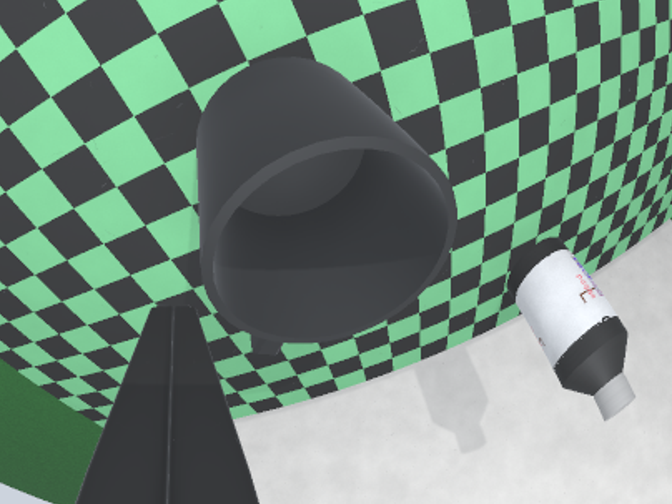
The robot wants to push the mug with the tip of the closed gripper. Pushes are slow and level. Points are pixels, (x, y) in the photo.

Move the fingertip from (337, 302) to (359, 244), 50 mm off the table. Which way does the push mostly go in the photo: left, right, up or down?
up

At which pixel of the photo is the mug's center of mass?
(299, 193)

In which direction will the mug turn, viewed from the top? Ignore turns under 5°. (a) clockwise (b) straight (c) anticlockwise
c
